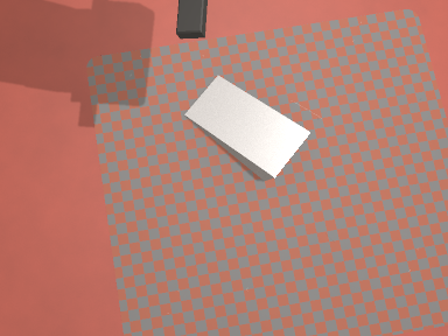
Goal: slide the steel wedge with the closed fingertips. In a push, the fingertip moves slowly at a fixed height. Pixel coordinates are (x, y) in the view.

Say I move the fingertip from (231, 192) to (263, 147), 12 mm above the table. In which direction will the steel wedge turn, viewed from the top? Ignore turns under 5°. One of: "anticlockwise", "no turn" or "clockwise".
anticlockwise
